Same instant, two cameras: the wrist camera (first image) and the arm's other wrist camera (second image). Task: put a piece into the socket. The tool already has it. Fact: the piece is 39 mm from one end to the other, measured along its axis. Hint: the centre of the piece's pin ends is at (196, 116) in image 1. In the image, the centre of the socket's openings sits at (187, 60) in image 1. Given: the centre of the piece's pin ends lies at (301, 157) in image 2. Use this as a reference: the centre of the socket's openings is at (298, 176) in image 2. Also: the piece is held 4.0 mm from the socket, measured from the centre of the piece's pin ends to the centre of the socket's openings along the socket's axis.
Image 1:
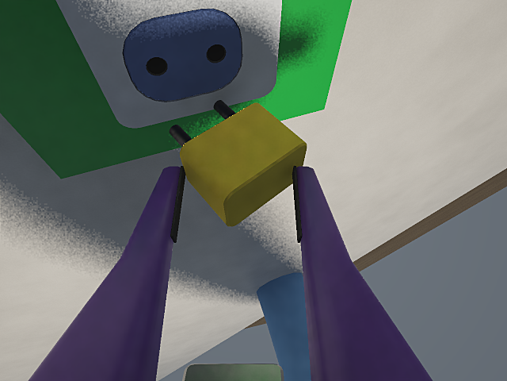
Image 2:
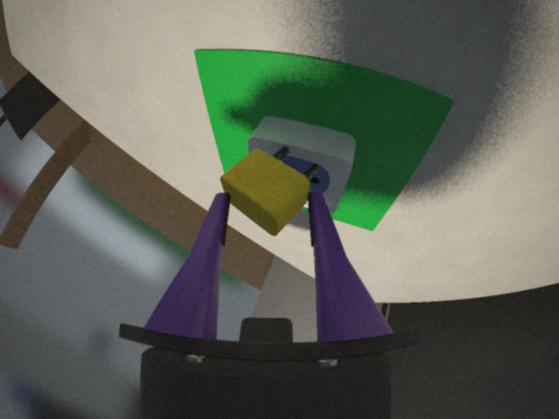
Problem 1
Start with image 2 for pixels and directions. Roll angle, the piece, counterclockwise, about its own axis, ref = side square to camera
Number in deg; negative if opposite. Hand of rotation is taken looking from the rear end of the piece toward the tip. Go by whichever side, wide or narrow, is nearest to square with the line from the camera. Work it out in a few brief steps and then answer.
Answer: Across its tip, its midline runs from (283, 147) to (320, 168)
Square to the camera, that would run from (285, 140) to (316, 174)
So it's rolled about 28° counterclockwise
Answer: +28
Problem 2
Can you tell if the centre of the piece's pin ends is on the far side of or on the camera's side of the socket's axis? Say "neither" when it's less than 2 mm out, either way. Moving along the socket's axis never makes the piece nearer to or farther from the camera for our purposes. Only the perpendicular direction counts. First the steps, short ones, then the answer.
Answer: Image 2: tip at (301, 157), socket at (298, 176)
Image 1: tip at (196, 116), socket at (187, 60)
Let g be the gap along the axis, d the offset away from image 2's camera, and s the offset to the right in image 2
s ≈ -2.6 mm
In image 2 it looks -9.5 mm out along the axis: 0.77 g + 0.63 d + 0.01 s = -9.5
In image 1 it looks 18.3 mm out along the axis: 0.58 g - 0.77 d - 0.27 s = 18.3
Solving: g = 4.0 mm, d = -19.9 mm
Answer: camera's side
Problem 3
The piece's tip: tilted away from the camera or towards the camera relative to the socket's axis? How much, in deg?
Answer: 4° towards
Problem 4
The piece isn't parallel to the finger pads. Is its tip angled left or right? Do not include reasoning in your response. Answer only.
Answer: right
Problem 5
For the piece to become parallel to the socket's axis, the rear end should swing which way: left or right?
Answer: right
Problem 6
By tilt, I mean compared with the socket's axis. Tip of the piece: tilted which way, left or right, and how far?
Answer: 20° to the right
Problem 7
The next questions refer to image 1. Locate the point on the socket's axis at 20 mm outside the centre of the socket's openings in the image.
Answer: (203, 102)
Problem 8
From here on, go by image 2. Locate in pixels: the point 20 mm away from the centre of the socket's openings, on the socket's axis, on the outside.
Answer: (288, 203)
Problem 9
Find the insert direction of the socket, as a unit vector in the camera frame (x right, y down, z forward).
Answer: [0.33, -0.80, 0.50]
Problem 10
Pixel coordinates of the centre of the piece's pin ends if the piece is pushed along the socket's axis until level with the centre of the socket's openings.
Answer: (303, 152)
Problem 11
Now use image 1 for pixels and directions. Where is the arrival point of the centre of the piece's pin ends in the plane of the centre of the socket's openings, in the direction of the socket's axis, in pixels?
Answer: (193, 108)
